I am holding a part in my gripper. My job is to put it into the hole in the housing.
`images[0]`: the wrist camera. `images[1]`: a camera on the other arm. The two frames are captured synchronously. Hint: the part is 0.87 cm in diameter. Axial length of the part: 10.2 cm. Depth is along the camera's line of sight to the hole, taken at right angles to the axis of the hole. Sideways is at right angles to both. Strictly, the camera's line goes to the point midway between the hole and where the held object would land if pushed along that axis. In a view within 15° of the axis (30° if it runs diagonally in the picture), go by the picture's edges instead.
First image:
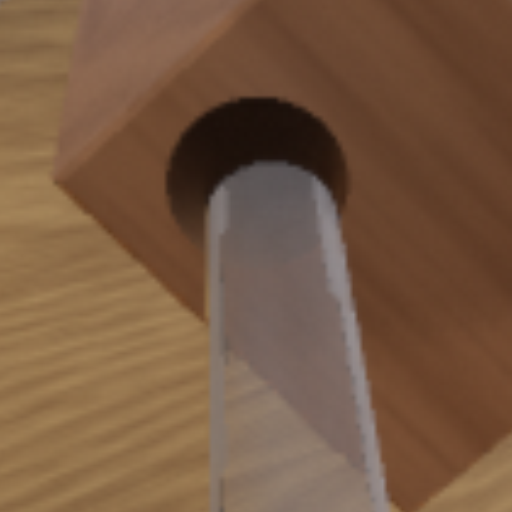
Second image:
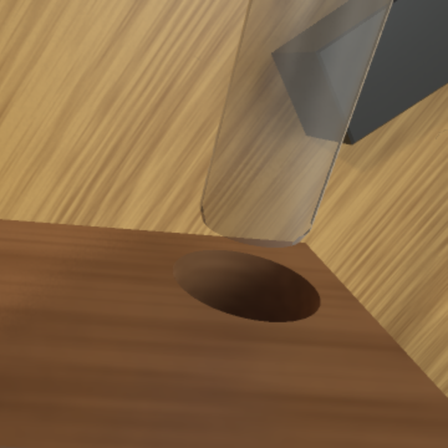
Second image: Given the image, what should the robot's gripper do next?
It's lined up and straight, so slide it straight in.
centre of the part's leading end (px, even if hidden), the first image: (270, 220)
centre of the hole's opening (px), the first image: (257, 183)
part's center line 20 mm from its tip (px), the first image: (282, 346)
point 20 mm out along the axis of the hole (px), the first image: (266, 300)
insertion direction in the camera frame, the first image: [0.03, -0.36, 0.93]
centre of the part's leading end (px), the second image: (250, 225)
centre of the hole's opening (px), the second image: (244, 282)
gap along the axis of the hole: 5.2 mm
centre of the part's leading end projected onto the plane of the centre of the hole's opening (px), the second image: (234, 282)
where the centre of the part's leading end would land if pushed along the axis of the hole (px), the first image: (268, 192)

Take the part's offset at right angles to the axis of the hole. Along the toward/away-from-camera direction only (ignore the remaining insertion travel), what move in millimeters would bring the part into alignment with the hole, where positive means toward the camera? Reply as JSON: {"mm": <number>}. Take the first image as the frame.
{"mm": 0.7}

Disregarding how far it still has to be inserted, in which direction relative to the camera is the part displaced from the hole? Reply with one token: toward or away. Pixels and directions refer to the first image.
away

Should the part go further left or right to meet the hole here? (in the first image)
left

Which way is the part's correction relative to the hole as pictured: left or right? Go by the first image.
Left
